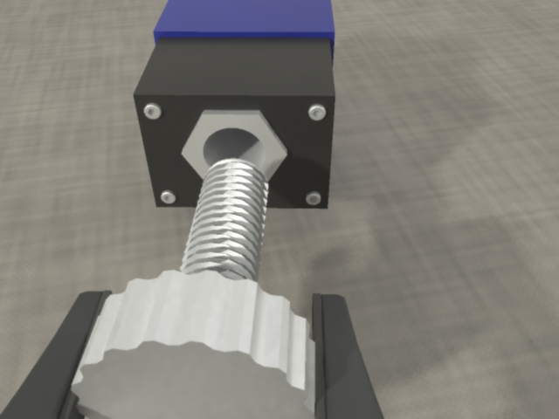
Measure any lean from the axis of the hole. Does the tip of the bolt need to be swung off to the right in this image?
No.

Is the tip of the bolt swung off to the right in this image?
Yes.

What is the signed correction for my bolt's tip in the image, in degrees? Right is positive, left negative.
-2°

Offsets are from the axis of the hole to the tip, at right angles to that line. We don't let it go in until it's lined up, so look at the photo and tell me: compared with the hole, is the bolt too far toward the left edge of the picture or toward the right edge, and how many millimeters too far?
Toward the right edge, 2 mm

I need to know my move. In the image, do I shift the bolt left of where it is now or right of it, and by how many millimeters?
Left of it, 2 mm

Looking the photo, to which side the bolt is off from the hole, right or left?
Right

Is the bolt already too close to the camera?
Yes

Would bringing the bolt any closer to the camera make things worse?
Yes

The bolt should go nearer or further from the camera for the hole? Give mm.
Further, 3 mm.
